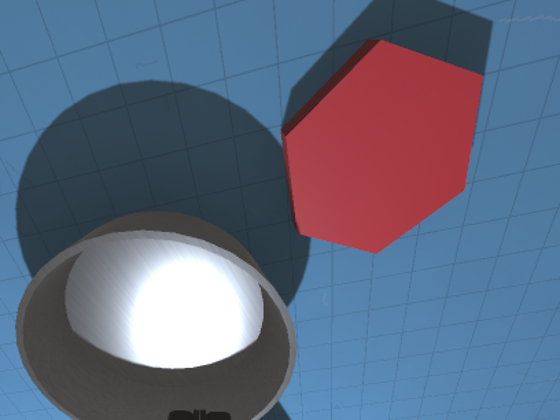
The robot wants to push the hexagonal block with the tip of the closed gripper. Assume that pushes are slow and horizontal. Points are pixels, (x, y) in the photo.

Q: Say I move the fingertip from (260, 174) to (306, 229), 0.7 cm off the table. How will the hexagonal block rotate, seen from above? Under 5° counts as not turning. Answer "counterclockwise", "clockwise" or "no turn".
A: counterclockwise
